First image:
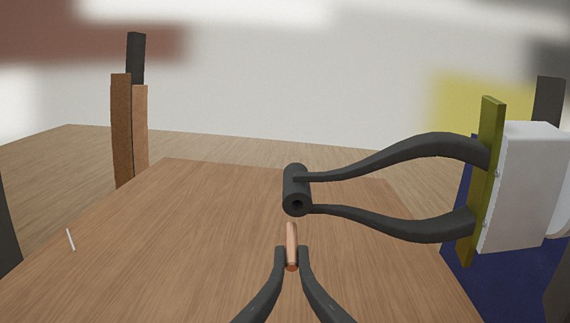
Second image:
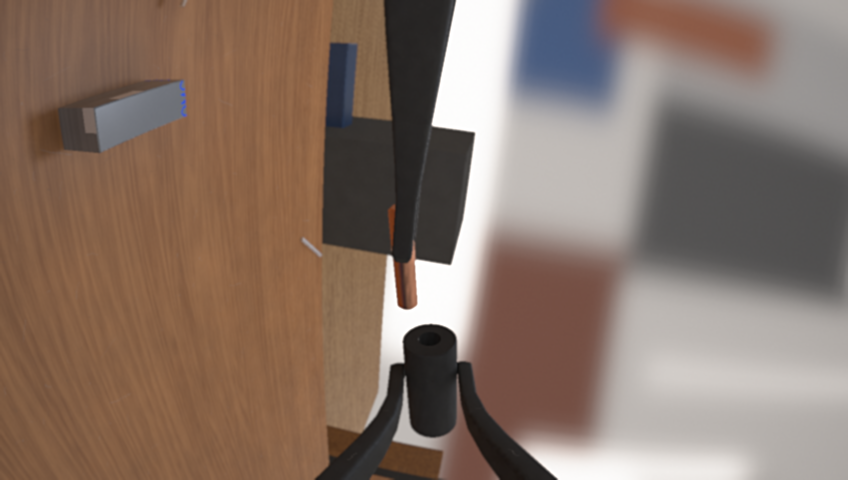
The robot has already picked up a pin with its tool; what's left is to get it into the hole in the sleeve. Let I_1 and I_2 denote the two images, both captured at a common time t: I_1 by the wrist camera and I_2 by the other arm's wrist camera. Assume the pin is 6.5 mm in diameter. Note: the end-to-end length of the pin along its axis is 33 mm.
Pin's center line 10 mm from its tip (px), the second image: [405, 278]
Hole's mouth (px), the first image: [297, 205]
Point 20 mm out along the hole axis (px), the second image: [427, 284]
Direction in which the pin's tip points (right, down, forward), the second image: [0.05, 0.90, 0.44]
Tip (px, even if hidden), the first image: [291, 225]
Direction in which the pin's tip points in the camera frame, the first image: [0.01, -0.42, 0.91]
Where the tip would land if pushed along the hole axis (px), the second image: [409, 331]

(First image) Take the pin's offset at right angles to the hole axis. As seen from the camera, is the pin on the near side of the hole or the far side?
far

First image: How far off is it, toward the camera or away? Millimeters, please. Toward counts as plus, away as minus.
-6 mm
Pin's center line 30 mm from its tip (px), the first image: [291, 264]

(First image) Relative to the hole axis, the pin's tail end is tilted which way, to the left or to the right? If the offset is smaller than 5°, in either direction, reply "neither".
neither
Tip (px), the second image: [407, 306]
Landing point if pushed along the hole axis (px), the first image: [290, 215]
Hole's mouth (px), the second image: [429, 338]
